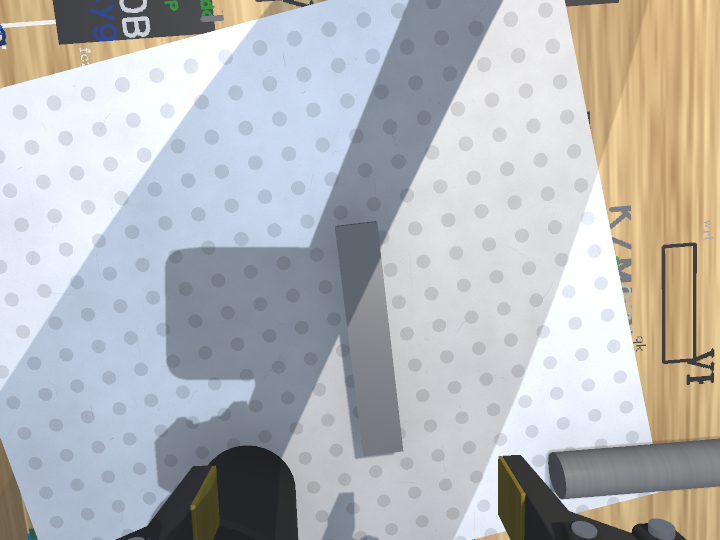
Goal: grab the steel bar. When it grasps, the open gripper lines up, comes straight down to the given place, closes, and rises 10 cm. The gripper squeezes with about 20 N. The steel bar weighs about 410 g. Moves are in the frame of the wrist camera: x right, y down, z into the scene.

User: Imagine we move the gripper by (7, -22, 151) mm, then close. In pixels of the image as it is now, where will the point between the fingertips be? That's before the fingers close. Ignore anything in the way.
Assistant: (371, 333)

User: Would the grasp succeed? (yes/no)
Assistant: yes

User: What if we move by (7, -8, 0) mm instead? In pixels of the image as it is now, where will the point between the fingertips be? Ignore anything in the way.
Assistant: (386, 459)

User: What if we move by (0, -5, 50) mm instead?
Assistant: (358, 416)

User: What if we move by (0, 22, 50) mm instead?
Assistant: (358, 490)
